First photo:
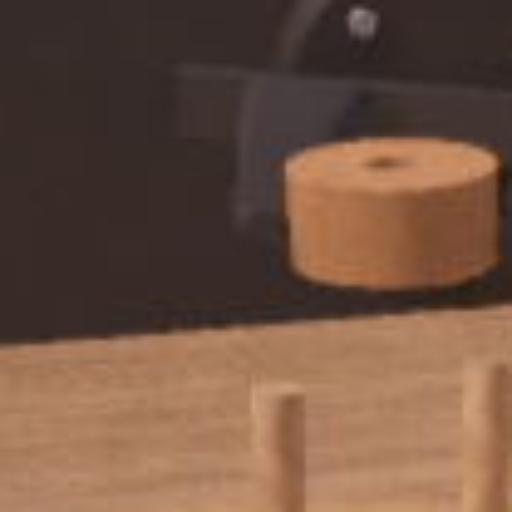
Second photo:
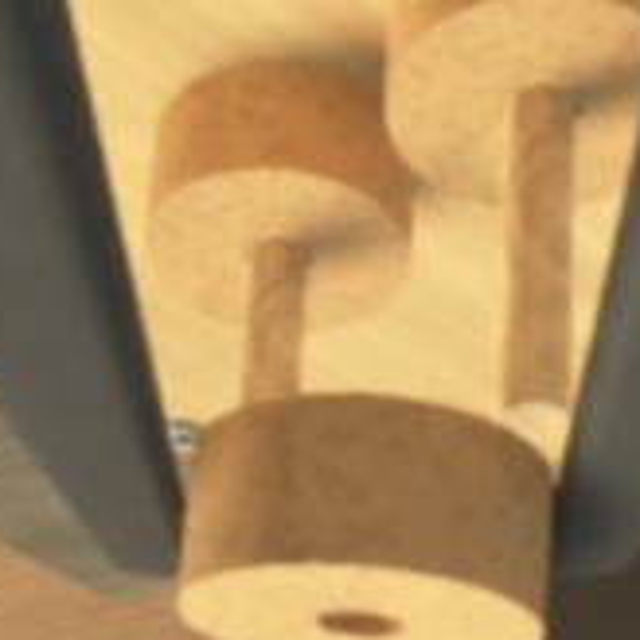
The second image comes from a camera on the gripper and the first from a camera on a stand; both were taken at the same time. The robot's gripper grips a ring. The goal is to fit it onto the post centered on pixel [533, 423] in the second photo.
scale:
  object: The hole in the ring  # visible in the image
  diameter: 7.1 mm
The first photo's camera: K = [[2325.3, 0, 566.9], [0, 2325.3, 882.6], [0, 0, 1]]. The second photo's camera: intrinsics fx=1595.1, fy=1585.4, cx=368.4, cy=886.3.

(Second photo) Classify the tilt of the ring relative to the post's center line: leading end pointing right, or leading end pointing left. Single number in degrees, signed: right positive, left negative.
3
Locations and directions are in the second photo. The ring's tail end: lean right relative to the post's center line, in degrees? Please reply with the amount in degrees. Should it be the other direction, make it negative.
-3
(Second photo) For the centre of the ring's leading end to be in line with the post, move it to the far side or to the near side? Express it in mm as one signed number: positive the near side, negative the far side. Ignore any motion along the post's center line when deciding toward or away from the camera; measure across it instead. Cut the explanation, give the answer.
-12
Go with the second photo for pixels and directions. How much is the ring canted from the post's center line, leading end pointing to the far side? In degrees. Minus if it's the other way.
-6
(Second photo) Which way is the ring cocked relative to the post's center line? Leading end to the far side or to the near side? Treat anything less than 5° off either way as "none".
near side
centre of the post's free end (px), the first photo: [489, 359]
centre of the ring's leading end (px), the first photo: [395, 259]
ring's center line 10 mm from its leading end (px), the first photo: [392, 184]
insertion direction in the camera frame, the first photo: [-0.03, 0.91, 0.41]
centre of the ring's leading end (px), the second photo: [373, 467]
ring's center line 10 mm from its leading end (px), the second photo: [363, 591]
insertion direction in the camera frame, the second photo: [0.04, -0.97, 0.23]
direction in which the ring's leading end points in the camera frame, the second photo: [0.08, -0.99, 0.12]
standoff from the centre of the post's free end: 11 mm
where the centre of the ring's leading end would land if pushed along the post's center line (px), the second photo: [379, 345]
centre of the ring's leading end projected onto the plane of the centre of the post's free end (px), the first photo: [395, 338]
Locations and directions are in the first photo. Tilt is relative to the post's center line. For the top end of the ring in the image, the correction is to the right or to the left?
right
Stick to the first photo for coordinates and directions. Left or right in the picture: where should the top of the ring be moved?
Right
